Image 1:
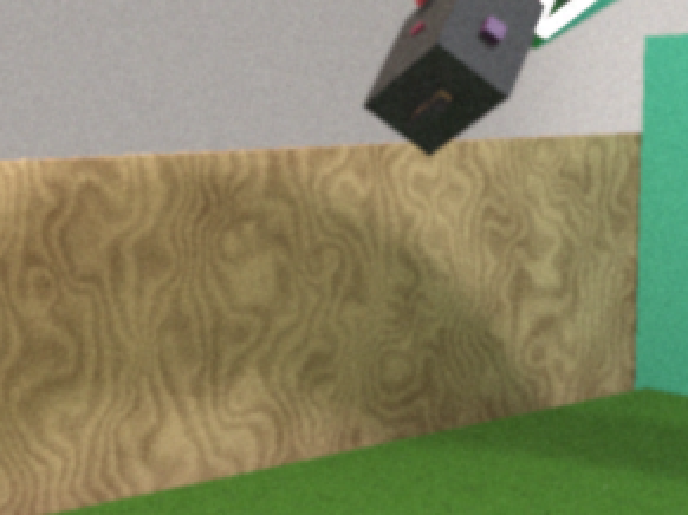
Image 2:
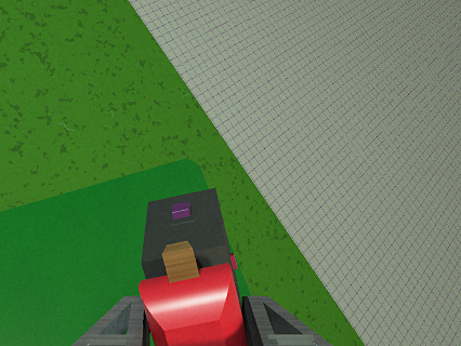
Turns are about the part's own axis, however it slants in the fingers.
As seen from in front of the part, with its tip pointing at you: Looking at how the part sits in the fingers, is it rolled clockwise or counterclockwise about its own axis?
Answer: clockwise
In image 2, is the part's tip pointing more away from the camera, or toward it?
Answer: away
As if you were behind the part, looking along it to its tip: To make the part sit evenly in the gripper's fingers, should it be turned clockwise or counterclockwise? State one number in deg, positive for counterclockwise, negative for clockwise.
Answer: -13
